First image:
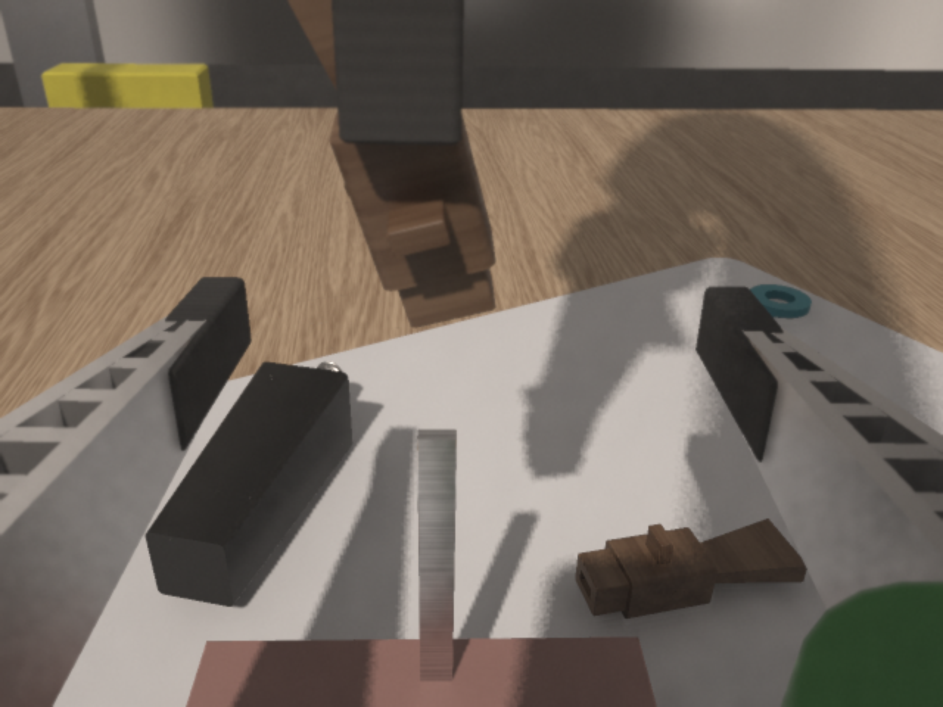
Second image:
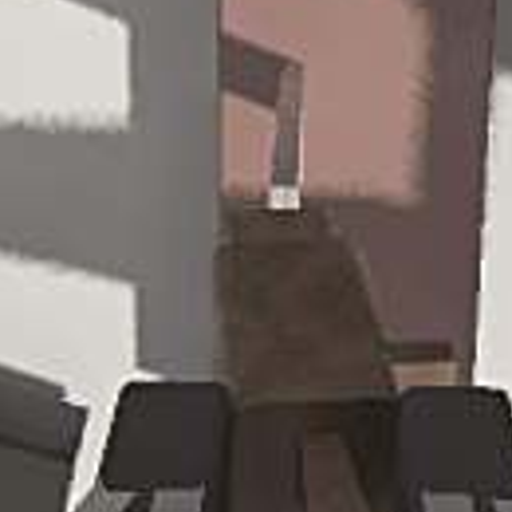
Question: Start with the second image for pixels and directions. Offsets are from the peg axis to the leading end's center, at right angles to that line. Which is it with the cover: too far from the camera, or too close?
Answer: Too close to the camera, 2.3 mm.

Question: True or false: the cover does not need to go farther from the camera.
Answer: False

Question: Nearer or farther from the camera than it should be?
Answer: nearer

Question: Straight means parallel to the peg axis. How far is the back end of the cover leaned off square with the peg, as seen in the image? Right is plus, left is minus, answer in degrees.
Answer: 9°

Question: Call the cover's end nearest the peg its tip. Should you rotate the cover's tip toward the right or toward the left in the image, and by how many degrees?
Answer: Toward the right, 9°

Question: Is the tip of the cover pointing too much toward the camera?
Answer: Yes

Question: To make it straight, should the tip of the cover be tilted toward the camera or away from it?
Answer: The tip should be tilted 15° away from the camera.
